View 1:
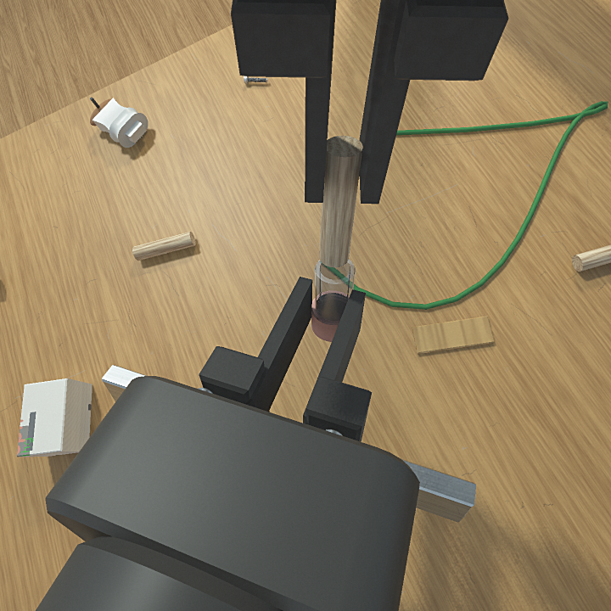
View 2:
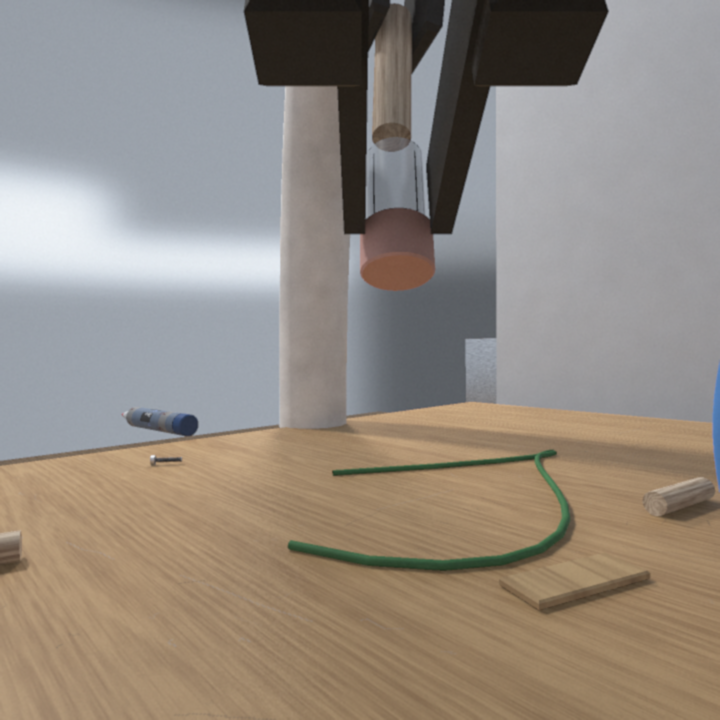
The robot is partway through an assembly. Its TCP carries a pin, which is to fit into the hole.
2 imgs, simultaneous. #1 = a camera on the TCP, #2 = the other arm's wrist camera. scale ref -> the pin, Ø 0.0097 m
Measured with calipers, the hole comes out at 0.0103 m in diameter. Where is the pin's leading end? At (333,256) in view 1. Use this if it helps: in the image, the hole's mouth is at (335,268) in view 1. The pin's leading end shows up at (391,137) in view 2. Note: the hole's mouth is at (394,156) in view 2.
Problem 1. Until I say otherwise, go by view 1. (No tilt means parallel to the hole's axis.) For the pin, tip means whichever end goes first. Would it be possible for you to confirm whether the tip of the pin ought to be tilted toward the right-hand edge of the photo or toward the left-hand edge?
It ought to be tilted toward the right-hand edge.
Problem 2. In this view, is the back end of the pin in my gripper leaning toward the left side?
No
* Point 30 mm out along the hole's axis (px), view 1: (338,193)
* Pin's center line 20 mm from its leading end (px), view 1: (338,207)
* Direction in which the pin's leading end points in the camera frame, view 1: [-0.01, 0.61, 0.79]
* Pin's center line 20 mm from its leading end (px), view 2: (392,75)
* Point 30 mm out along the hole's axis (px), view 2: (391,64)
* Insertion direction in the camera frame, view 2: [0.00, 0.94, -0.34]
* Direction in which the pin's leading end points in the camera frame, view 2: [-0.04, 0.94, -0.33]
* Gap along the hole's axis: 6 mm
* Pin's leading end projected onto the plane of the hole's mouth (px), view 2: (392,156)
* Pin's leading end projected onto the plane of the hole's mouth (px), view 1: (333,268)
